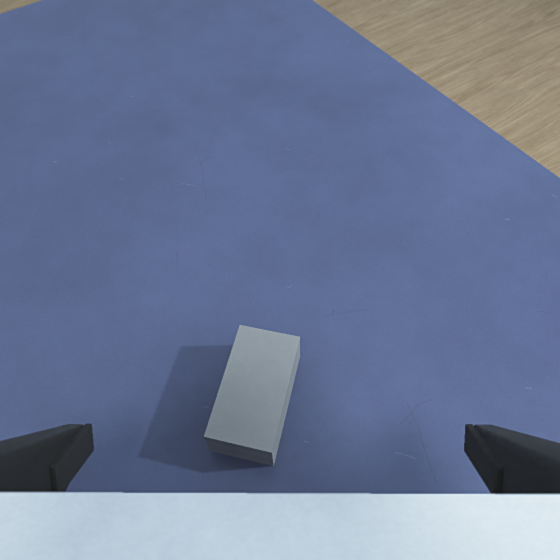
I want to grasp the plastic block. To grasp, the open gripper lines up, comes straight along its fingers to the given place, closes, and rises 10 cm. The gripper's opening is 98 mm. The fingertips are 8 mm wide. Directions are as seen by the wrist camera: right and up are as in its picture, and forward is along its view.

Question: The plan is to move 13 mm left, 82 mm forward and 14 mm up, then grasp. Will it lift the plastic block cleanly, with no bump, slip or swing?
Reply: Yes

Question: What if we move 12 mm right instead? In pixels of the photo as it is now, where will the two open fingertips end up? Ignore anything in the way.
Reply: (136, 436) and (508, 436)

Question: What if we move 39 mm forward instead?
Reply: (134, 402) and (423, 402)
